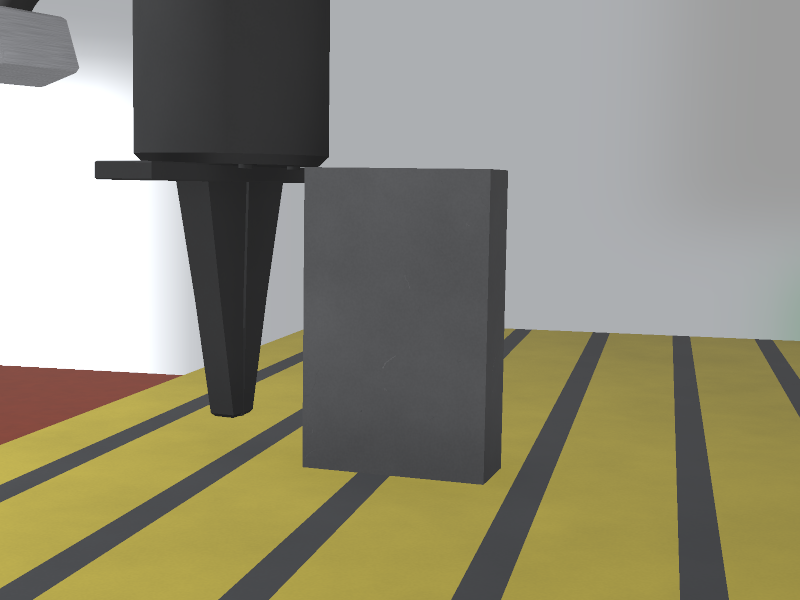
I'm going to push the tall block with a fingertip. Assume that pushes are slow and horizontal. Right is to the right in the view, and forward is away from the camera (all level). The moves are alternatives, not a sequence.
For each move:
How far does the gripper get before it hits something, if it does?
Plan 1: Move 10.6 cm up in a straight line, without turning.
All the way
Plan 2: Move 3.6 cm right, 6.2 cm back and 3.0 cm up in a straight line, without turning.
About 3.9 cm
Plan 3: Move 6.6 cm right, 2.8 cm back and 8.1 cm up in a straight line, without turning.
About 4.2 cm
